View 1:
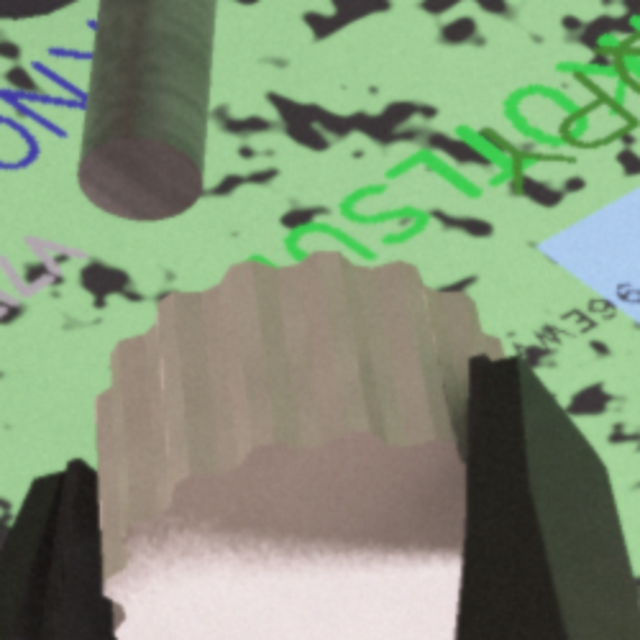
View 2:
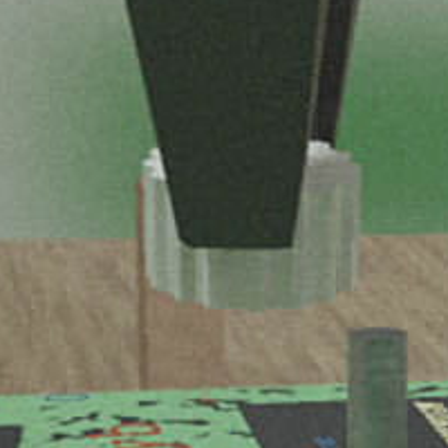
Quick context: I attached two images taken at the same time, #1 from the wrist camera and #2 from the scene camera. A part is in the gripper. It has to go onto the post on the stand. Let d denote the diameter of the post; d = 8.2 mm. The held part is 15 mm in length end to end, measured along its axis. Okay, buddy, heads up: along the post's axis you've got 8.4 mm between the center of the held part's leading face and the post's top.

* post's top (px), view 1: (140, 180)
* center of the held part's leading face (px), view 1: (304, 400)
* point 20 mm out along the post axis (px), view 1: (114, 433)
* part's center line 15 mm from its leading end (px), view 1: (330, 576)
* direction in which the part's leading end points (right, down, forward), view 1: [-0.16, -0.70, 0.69]
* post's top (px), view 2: (377, 332)
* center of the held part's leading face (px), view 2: (252, 273)
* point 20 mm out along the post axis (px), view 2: (378, 187)
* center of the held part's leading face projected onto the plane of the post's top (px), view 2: (253, 334)
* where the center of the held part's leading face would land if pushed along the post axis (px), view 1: (307, 304)

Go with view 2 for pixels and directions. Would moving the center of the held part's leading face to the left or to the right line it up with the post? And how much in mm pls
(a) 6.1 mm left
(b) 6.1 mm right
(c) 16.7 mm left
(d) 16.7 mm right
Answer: d

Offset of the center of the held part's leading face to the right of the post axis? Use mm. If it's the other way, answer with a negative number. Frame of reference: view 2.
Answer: -16.7

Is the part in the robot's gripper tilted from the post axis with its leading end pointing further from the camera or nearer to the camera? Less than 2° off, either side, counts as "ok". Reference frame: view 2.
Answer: further

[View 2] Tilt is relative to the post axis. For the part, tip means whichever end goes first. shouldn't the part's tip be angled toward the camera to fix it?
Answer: yes

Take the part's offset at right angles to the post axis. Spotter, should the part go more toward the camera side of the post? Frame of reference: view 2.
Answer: No

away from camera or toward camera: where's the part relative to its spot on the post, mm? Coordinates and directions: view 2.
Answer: toward camera, 1.4 mm

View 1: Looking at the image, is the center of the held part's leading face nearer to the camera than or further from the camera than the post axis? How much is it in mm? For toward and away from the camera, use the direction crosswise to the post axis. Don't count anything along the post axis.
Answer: further, 11.9 mm

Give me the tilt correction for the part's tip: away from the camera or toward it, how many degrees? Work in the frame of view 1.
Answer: Toward the camera, 7°

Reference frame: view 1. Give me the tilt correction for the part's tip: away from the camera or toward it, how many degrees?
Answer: Toward the camera, 7°
